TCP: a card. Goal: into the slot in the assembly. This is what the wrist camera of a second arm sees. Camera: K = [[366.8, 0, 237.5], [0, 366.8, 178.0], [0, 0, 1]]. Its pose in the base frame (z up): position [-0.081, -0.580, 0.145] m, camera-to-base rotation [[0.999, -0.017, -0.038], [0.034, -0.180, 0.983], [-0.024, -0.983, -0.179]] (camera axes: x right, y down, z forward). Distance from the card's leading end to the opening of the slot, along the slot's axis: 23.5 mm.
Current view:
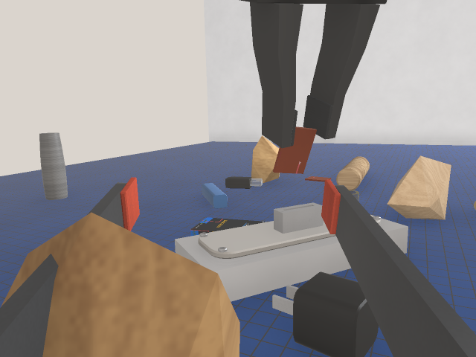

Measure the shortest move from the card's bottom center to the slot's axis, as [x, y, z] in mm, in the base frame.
[6.9, -3.1, 0.0]
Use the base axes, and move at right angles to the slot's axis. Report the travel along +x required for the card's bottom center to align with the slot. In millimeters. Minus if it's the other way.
6.9
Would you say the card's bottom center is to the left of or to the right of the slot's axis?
left
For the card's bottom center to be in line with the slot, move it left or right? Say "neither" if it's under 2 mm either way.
right
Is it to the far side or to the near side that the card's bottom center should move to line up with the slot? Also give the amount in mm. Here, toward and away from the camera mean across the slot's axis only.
Hard to tell from this view: somewhere between 4.0 mm to the near side and 8.0 mm to the far side. I'd look again from closer, or from another side.
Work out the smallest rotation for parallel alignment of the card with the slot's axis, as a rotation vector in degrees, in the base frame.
[-11, -15, 0]
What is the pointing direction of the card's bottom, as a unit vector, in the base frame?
[-0.25, 0.18, -0.95]
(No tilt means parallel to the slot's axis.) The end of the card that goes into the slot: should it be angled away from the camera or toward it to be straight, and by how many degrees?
Toward the camera, 9°
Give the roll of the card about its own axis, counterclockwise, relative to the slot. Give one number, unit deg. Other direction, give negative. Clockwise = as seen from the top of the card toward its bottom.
0
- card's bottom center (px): (288, 172)
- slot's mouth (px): (298, 207)
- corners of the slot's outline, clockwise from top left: (282, 209), (312, 204), (314, 205), (284, 210)
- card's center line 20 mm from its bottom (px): (296, 145)
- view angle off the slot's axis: 75 degrees
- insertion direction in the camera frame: [0.02, 0.98, 0.18]
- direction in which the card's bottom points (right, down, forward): [-0.22, 0.91, 0.36]
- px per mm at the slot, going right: 1.5
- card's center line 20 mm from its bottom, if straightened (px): (288, 143)
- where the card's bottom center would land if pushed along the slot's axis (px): (288, 206)
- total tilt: 18 degrees
